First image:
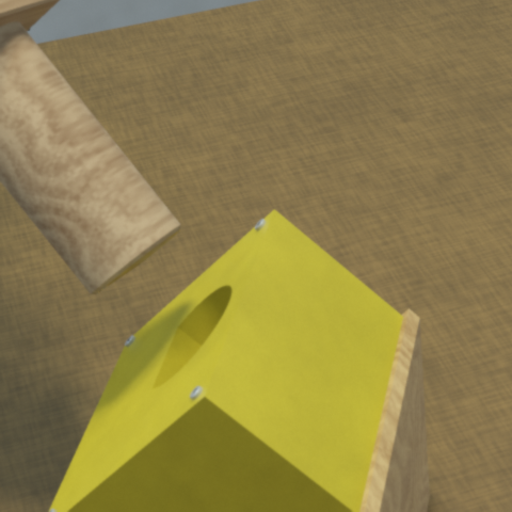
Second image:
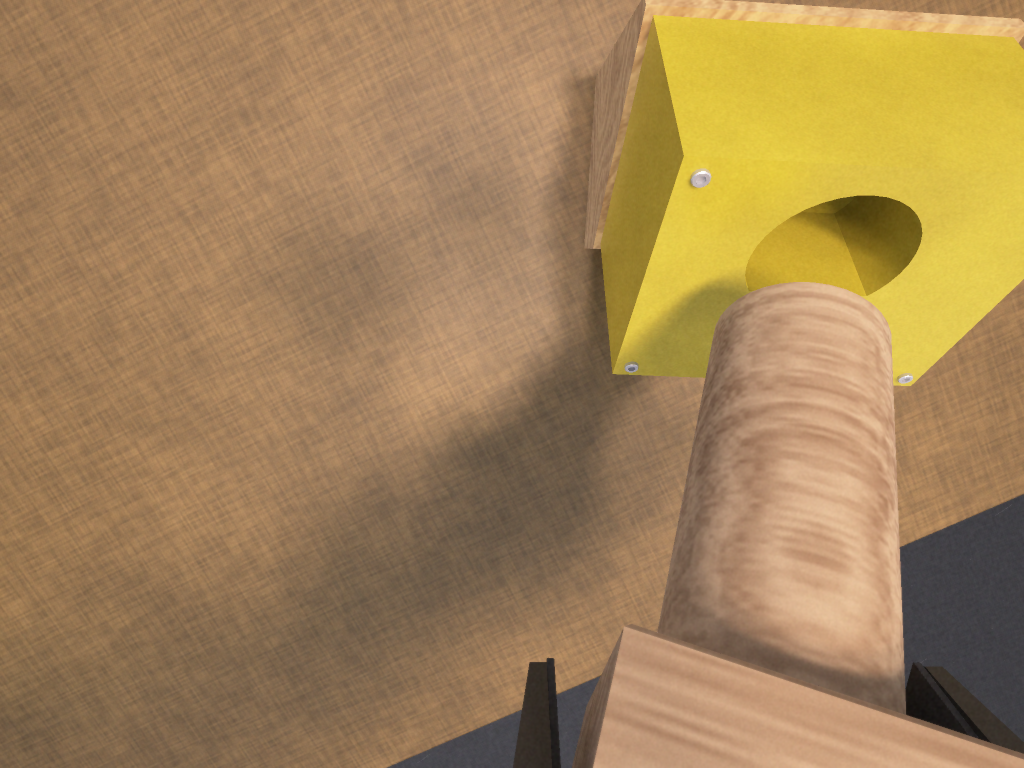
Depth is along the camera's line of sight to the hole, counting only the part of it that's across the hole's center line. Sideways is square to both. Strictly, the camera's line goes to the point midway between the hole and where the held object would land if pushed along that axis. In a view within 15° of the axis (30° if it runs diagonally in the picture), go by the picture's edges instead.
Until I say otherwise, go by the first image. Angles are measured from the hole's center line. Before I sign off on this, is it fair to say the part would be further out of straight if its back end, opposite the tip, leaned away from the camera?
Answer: Yes

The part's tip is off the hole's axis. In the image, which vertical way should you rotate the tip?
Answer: Up

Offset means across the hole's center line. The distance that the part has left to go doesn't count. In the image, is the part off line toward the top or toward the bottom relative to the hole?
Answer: Toward the top

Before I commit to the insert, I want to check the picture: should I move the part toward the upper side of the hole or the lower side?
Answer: Move it toward the lower side in the picture.

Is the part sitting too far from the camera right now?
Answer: Yes

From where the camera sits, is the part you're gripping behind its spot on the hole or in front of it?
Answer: Behind

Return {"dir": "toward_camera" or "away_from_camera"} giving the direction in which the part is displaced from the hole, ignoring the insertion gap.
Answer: {"dir": "away_from_camera"}
